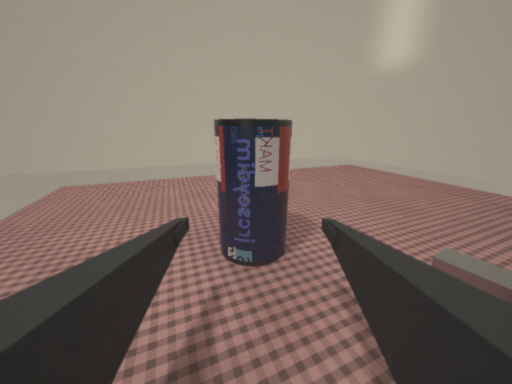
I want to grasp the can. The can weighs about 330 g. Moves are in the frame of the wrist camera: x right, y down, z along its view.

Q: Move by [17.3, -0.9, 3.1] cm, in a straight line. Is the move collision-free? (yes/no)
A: yes
